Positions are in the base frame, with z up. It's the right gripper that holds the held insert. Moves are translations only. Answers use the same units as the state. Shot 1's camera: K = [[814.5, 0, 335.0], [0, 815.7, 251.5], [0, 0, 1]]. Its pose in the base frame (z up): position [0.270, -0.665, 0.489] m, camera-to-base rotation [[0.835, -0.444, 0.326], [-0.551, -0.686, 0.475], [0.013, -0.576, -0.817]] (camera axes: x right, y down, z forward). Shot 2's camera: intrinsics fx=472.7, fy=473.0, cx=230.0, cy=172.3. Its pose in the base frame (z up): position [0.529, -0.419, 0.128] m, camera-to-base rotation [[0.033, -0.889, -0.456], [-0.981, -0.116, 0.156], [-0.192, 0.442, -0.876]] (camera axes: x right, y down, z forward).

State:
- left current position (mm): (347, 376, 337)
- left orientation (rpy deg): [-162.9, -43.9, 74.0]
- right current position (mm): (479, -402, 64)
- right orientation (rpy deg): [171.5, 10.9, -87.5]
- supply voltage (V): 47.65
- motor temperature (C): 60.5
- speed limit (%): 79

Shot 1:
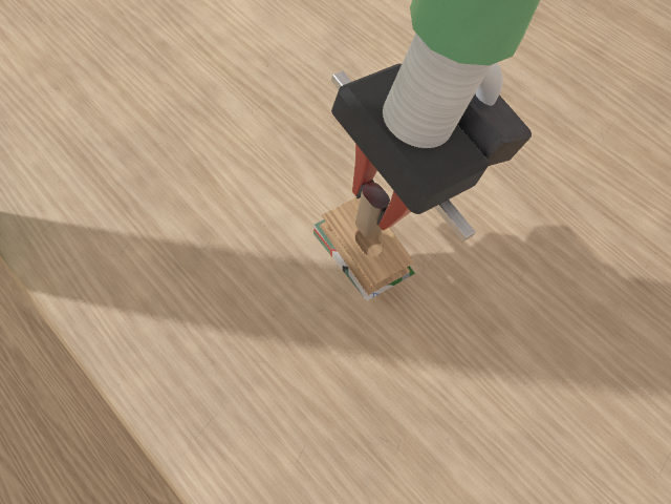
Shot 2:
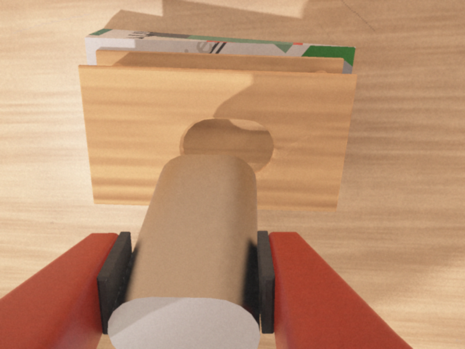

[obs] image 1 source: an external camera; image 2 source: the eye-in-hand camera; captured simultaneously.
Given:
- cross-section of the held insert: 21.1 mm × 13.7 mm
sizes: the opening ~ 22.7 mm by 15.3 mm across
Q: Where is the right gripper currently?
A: (479, -402, 64)
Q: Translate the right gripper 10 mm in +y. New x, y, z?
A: (479, -392, 64)
